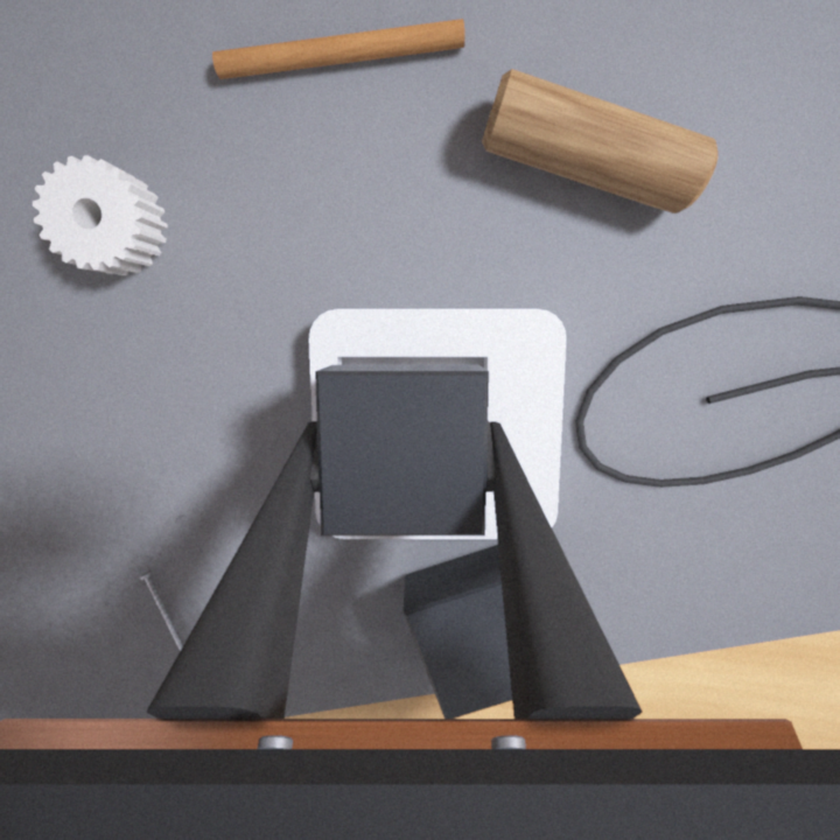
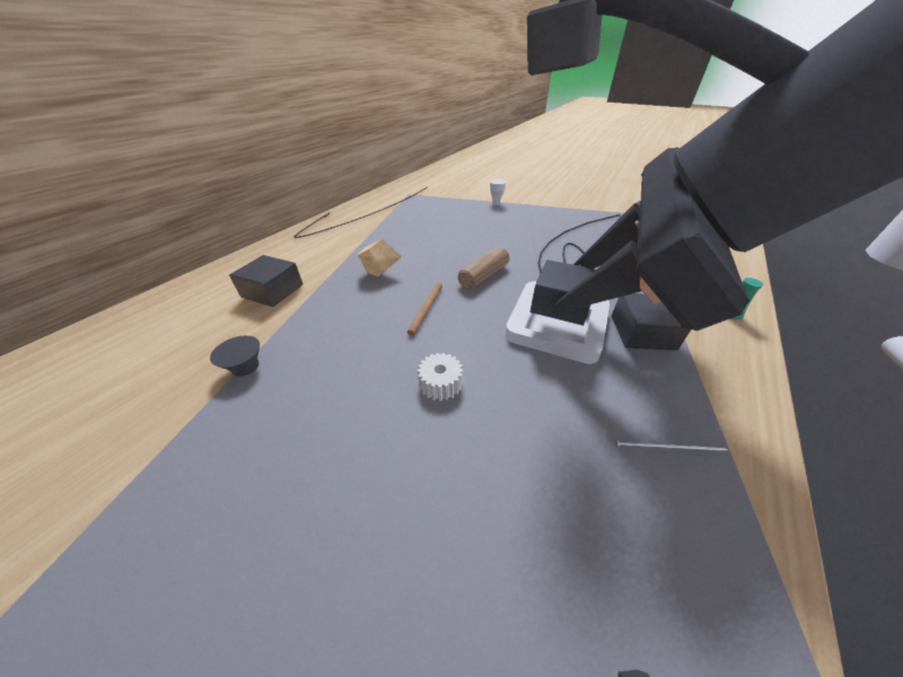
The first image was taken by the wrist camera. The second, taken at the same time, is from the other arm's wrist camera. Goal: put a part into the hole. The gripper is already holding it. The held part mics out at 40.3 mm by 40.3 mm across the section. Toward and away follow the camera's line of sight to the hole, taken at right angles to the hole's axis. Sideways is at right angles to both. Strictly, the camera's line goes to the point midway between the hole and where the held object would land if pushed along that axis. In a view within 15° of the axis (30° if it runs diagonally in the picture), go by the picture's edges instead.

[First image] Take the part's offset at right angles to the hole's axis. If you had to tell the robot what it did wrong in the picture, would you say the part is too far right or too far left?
I'd say it's too far left.
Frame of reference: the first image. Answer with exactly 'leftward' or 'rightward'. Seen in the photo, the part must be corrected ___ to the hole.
rightward
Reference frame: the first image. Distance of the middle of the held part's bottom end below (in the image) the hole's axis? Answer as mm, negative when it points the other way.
-1.7
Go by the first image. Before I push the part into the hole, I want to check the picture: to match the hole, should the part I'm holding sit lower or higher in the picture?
lower
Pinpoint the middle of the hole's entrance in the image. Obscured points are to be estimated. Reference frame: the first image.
(412, 430)
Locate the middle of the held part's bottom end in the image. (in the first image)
(405, 434)
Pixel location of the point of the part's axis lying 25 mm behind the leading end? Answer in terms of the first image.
(402, 455)
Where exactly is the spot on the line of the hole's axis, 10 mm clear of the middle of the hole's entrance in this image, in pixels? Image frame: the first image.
(412, 437)
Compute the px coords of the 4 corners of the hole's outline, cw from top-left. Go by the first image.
(337, 356), (488, 356), (485, 501), (341, 501)
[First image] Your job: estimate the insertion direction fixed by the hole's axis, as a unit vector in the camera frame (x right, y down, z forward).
[0.00, -0.17, 0.99]
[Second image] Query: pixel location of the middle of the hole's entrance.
(559, 318)
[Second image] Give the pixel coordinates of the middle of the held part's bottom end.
(560, 305)
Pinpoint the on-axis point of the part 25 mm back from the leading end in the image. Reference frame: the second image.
(567, 278)
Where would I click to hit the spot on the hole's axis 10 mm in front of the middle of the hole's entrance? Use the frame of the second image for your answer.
(561, 308)
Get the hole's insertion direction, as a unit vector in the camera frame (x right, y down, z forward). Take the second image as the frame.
[0.00, 0.74, 0.68]
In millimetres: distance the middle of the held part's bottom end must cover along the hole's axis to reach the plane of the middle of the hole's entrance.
14.3 mm
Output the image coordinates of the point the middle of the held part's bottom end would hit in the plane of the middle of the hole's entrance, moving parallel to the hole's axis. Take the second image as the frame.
(556, 319)
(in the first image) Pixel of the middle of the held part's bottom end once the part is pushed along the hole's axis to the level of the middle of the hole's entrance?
(406, 425)
